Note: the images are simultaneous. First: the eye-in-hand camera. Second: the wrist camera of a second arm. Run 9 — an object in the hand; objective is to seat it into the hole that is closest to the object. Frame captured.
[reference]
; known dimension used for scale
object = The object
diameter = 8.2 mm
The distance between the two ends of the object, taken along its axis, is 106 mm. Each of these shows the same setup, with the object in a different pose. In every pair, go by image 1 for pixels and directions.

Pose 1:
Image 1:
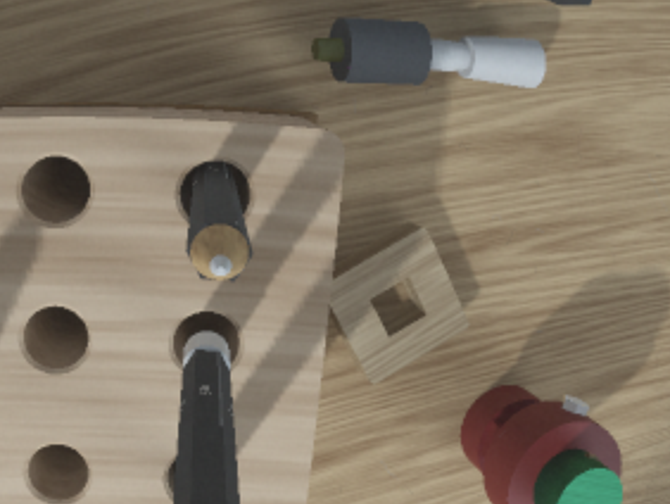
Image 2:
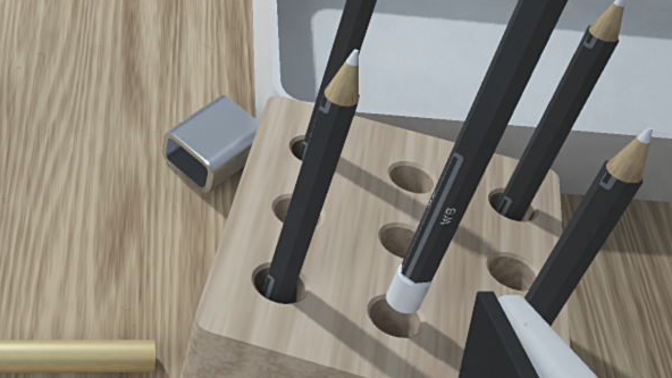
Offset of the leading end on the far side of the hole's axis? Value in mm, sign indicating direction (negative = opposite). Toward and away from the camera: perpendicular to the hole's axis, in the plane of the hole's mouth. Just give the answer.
0
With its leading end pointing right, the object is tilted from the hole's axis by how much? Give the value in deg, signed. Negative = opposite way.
0.0
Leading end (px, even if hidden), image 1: (206, 351)
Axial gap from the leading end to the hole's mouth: 4 mm

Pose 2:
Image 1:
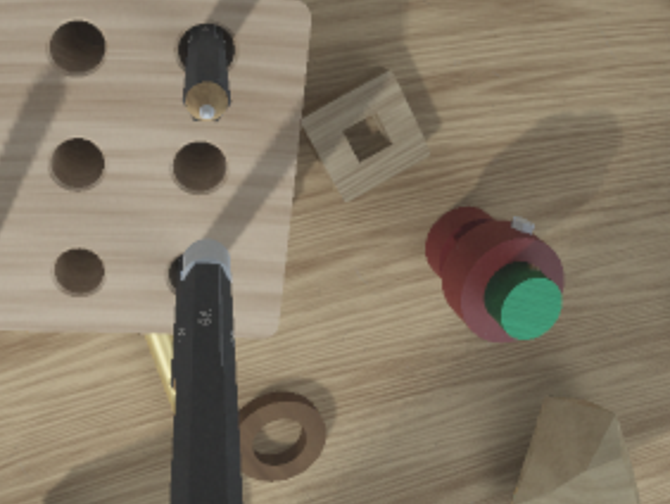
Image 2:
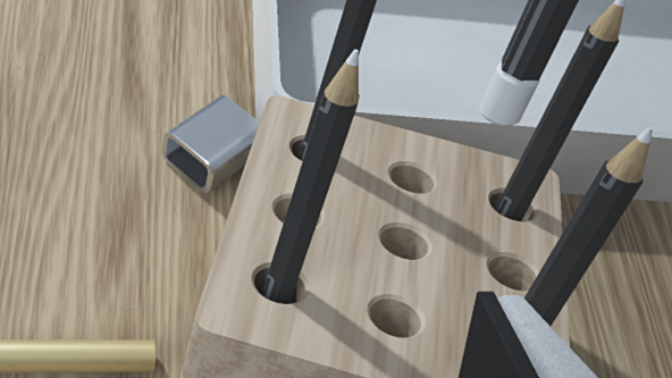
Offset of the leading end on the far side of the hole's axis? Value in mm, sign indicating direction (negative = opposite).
-1
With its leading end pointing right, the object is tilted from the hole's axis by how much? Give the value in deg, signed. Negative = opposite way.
0.1
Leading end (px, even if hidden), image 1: (206, 258)
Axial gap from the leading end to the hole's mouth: 59 mm

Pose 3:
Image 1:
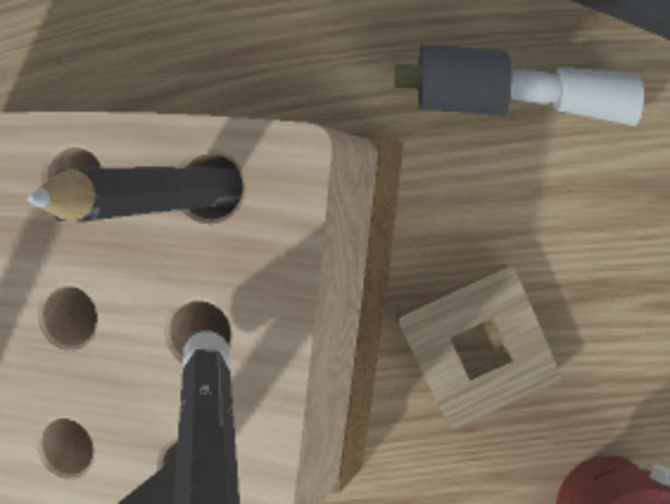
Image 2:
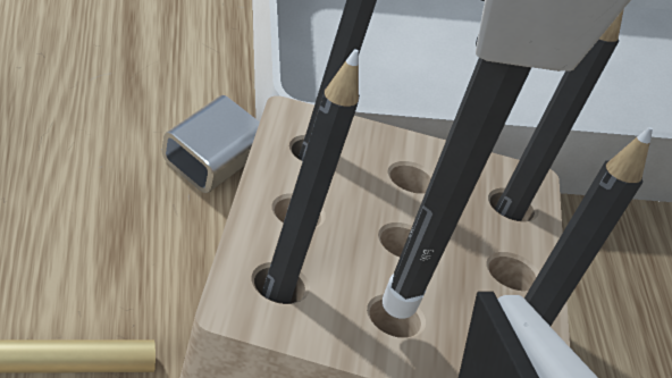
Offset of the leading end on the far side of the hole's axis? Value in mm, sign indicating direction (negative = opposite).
-3
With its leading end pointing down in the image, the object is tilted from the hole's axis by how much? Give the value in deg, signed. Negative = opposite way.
-15.1
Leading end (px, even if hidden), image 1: (206, 351)
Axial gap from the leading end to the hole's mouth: 8 mm
